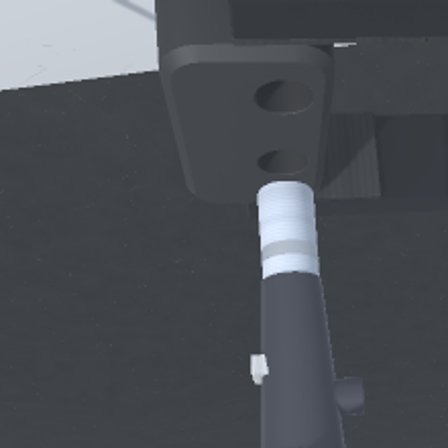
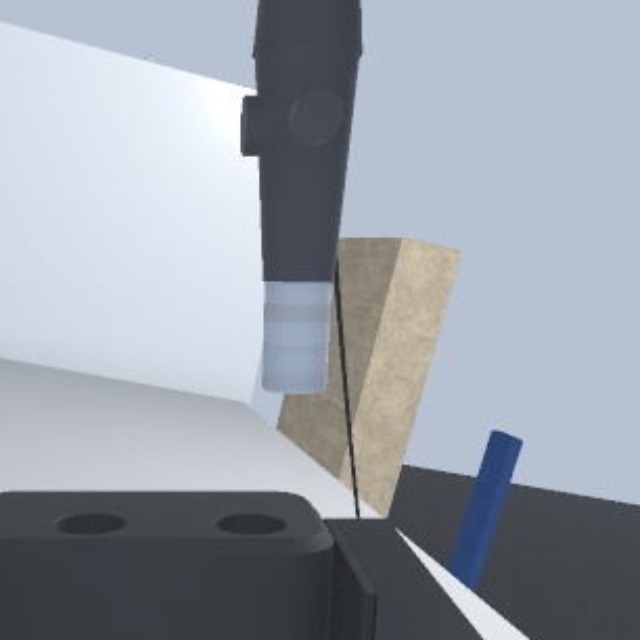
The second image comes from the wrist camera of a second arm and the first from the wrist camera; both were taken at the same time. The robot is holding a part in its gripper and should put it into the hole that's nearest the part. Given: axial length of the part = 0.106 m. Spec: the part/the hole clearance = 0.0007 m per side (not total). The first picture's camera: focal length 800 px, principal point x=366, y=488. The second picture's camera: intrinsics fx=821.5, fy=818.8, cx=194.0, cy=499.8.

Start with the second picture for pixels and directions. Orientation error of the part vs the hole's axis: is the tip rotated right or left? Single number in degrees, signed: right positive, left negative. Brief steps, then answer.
Tip at x=293, y=389
50 mm back along its center line: x=307, y=42
If it were straight, that would be at x=307, y=42
The difference has a component of 0.0 px right
At about 7.03 px/mm, that's 0.0 / 7.03 = 0.0 mm
Its tail end leans asin(0.0 / 50) = 0° that way
Final answer: 0
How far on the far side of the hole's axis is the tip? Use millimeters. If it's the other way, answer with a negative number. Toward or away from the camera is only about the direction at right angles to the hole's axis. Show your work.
The second picture: tip at x=293, y=389, hole at x=249, y=523
The first picture: tip at x=285, y=192, hole at x=284, y=97
Let g be the gap along the axis, d the offset away from the second picture's camera, and s the offset to the right in the second picture
s ≈ 6.4 mm
In the second picture it looks 21.6 mm out along the axis: 0.96 g + 0.29 d - 0.01 s = 21.6
In the first picture it looks -1.1 mm across the axis (right is positive): -0.99 d + 0.16 s = -1.1
Solving: g = 21.9 mm, d = 2.1 mm
Final answer: 2.1
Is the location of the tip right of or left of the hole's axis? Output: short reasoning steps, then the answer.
Tip at x=293, y=389, hole at x=249, y=523
Gap along the axis ≈ 22.0 mm
Pushed straight in, it lands at x=288, y=521
Its miss has a component of 38.7 px right
Scale that way ≈ 6.05 px/mm
Offset = 38.7 / 6.05 = 6.4 mm
Final answer: right
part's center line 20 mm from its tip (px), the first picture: x=292, y=299
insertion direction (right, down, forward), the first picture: [-0.08, -0.99, 0.07]
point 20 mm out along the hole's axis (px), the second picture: x=253, y=403
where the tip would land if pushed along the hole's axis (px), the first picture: x=277, y=78
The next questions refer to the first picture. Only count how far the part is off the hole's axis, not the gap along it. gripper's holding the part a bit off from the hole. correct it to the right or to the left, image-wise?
to the right
